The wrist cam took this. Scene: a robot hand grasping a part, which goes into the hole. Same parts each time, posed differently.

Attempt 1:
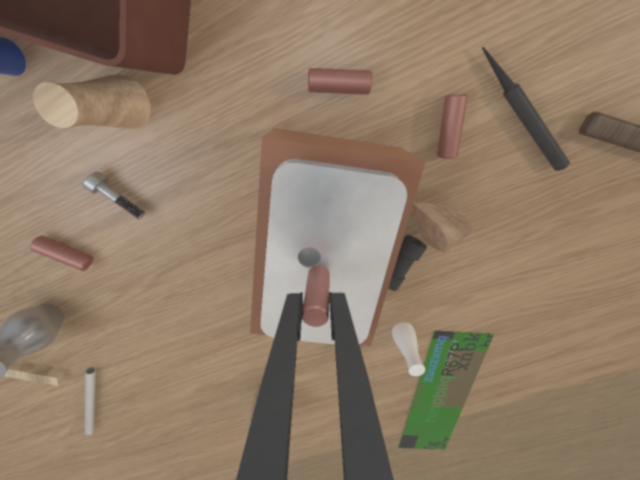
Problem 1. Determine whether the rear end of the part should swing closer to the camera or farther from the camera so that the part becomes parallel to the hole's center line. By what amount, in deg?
closer, 1 degree
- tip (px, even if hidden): [319, 273]
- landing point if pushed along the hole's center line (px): [319, 271]

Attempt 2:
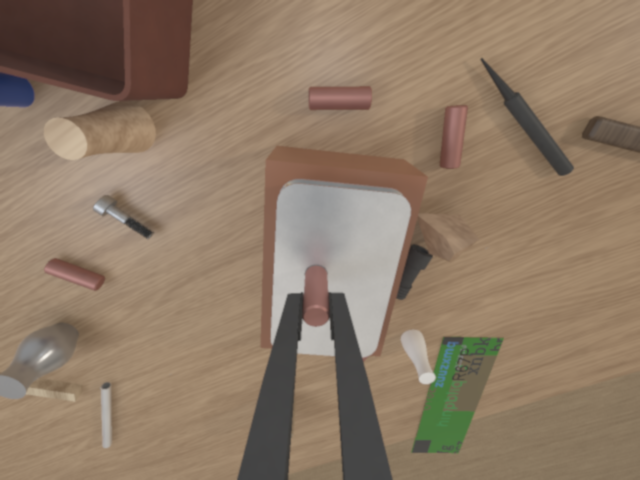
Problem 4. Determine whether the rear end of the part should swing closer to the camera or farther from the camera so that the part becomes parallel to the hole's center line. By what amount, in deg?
0 degrees
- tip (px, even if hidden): [316, 274]
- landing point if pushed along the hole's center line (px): [316, 274]

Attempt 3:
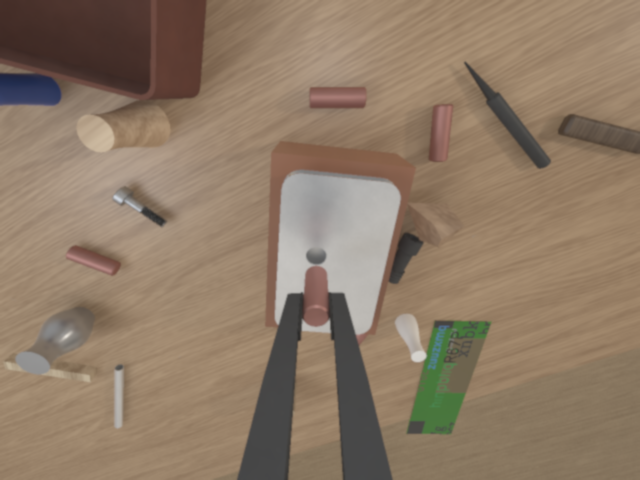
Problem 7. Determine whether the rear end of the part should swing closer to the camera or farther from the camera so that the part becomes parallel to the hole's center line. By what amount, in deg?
0 degrees
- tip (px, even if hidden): [316, 274]
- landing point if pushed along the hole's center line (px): [316, 256]

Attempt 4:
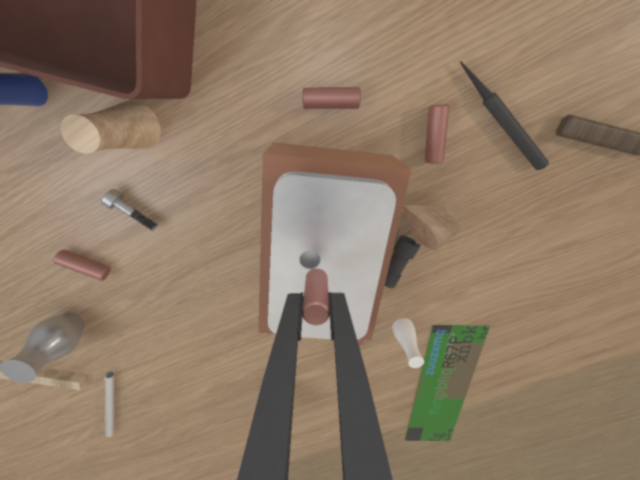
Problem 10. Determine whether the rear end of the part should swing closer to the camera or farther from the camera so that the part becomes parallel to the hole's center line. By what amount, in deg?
farther, 5 degrees
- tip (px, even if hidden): [316, 277]
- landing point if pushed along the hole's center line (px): [316, 263]

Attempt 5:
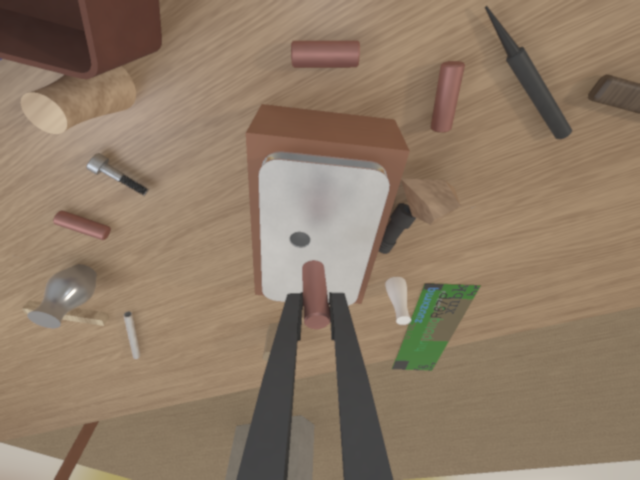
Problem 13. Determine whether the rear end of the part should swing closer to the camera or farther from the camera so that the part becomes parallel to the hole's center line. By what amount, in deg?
farther, 2 degrees
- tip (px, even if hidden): [313, 267]
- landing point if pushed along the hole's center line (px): [314, 241]

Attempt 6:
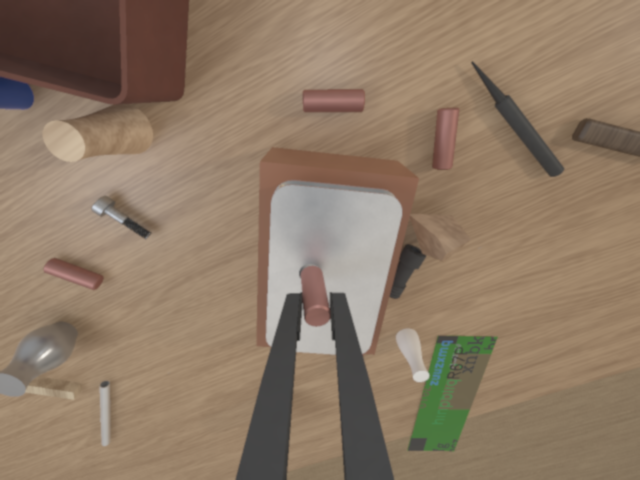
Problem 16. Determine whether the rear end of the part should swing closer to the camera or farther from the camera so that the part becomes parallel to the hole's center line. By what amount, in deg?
0 degrees
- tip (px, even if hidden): [311, 274]
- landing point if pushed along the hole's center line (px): [311, 271]

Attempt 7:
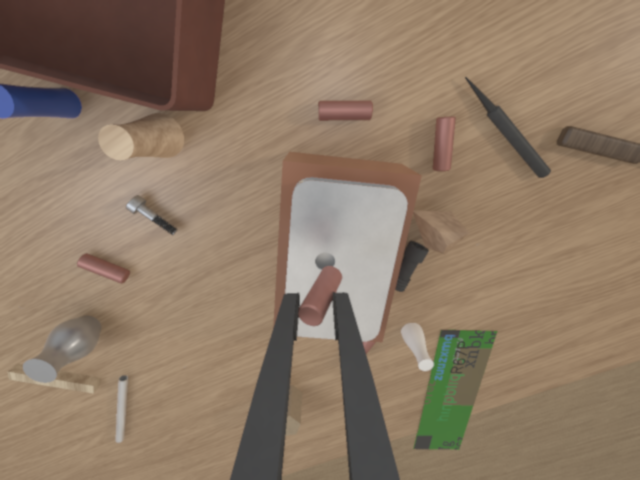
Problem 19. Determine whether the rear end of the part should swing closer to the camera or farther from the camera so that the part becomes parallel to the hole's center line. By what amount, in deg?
closer, 3 degrees
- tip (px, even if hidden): [331, 274]
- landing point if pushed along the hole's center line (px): [330, 255]

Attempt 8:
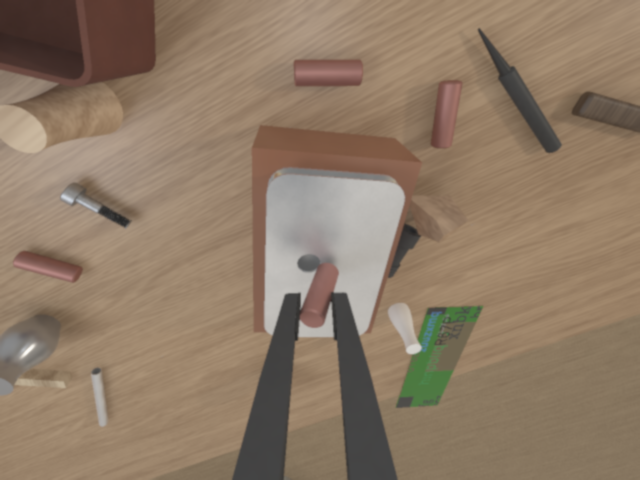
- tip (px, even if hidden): [328, 270]
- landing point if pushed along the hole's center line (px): [327, 267]
